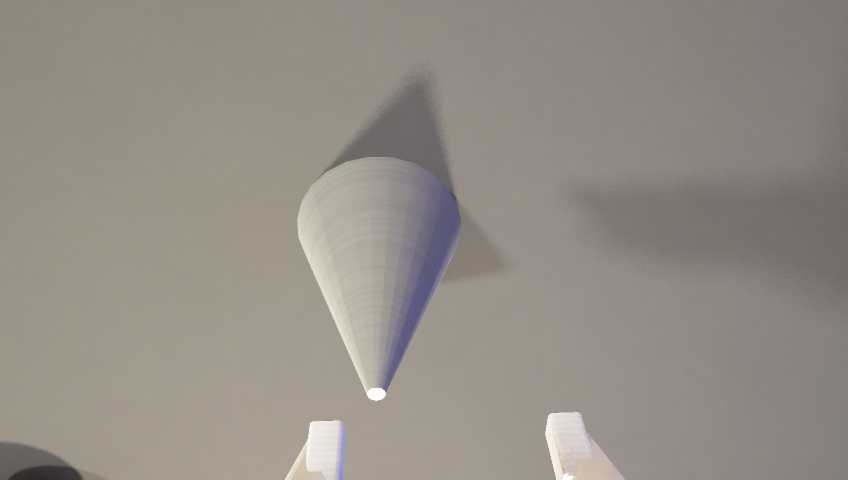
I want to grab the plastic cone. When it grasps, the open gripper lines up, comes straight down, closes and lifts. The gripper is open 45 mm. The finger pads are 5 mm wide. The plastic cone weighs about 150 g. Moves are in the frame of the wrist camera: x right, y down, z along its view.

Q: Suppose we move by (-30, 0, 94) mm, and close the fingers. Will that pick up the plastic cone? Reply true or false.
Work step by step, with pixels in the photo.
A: Open fingertips: (294, 354) and (416, 350)
Their height above the table: 79 mm
Way in: clear.
The fingers overlap it by 21 mm from their tips.
Width at the pads: 20 mm
Once gripped, the pads press on it about 20° from head-on.
Weight: about 150 g
Center of mass: (379, 264), 1 mm horizontally from the middle of where it's gripped
The pads can hold that.
Answer: true

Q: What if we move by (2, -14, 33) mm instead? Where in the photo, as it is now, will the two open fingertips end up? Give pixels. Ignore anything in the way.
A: (366, 344) and (530, 339)

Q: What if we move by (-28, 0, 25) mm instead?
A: (248, 402) and (422, 396)

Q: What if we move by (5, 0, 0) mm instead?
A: (368, 430) and (570, 423)

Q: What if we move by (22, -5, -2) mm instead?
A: (445, 410) and (649, 403)

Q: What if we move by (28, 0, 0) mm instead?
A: (471, 430) and (671, 423)

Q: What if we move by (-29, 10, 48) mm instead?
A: (266, 416) and (418, 410)
